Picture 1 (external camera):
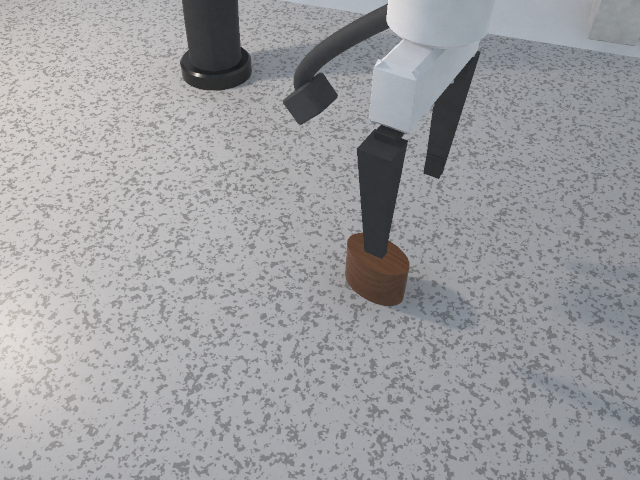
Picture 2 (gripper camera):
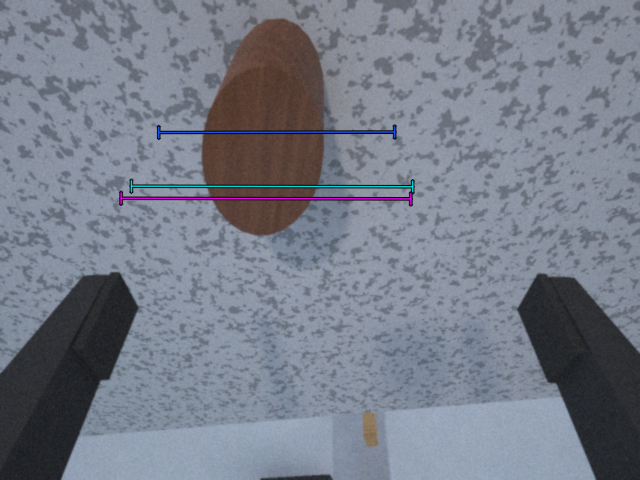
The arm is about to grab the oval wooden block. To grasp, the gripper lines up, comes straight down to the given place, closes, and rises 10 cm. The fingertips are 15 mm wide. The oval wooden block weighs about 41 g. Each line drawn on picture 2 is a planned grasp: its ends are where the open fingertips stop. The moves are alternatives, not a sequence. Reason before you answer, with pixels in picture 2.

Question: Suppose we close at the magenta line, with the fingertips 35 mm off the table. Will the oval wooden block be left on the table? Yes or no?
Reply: Open fingertips: (121, 198) and (410, 198)
Way in: clear.
The fingers overlap it by 6 mm from their tips.
Width at the pads: 33 mm
Once gripped, the pads press on it about 10° from head-on.
Weight: about 41 g
Center of mass: (268, 131), 17 mm horizontally from the middle of where it's gripped
The pads can hold that.
Answer: No

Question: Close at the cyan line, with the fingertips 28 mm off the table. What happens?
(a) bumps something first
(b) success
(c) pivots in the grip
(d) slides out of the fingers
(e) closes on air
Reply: Open fingertips: (131, 186) and (412, 186)
Way in: clear.
The fingers overlap it by 12 mm from their tips.
Width at the pads: 33 mm
Once gripped, the pads press on it about 10° from head-on.
Weight: about 41 g
Center of mass: (268, 131), 17 mm horizontally from the middle of where it's gripped
The pads can hold that.
Answer: b
